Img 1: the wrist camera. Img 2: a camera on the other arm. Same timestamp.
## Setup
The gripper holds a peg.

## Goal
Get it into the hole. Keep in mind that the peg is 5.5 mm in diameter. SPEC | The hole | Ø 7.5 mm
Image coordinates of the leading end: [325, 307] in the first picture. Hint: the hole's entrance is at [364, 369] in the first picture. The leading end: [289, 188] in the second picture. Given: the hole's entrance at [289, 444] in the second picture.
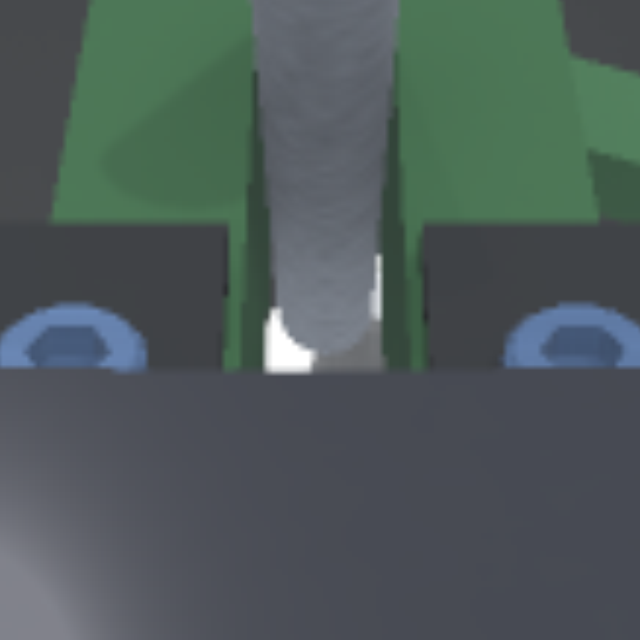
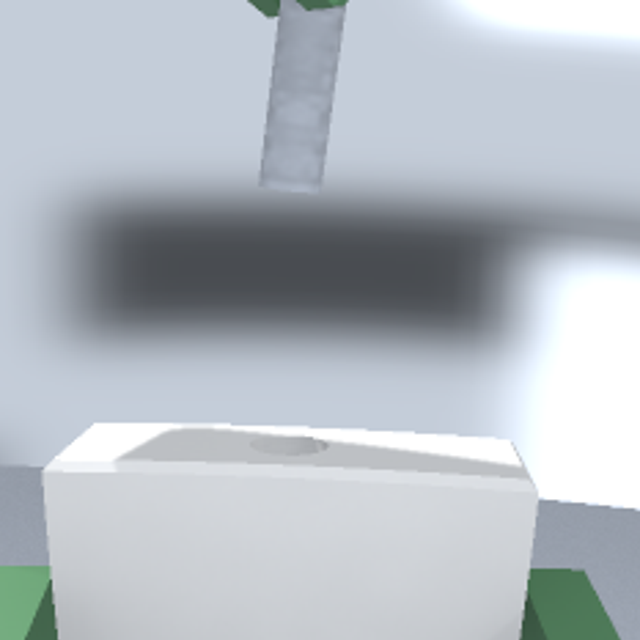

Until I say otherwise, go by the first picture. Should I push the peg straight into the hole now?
No. Swing the peg's rear end 7 degrees left and 3 degrees down in the image, pivoting on its leading end. Then slide it straight in.
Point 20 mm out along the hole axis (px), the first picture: [327, 312]
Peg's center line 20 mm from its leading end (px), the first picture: [325, 201]
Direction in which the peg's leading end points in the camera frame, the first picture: [-0.04, 0.36, 0.93]
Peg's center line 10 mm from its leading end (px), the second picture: [303, 79]
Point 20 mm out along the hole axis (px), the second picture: [293, 232]
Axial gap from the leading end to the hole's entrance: 24.1 mm
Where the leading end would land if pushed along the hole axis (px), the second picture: [284, 446]
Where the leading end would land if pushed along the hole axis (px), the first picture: [370, 377]
